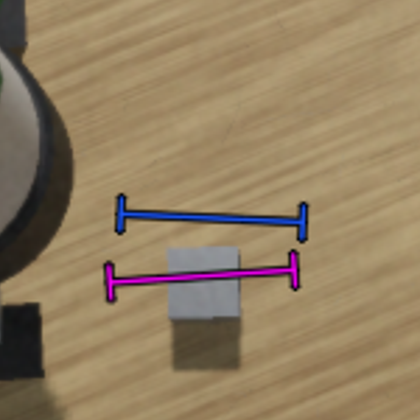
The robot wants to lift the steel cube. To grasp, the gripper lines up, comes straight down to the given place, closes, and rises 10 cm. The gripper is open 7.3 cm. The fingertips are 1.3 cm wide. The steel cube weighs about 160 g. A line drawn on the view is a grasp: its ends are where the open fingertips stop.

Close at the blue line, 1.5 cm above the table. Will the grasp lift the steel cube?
No.
